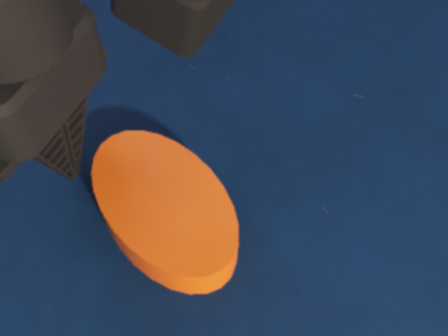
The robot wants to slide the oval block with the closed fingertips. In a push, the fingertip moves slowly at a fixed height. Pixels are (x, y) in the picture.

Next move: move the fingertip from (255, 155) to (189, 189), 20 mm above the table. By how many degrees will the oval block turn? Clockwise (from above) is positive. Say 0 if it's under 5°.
0
